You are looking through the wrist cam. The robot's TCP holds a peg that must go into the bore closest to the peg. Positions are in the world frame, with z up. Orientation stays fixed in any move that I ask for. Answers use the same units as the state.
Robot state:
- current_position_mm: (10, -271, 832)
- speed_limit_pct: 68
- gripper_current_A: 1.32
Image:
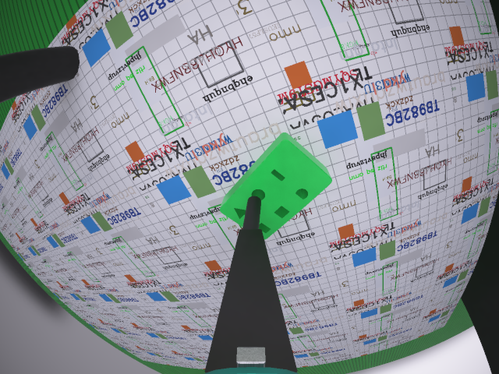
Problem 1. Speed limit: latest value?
68%

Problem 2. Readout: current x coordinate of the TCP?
10 mm

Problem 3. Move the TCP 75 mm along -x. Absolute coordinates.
(-65, -271, 832)
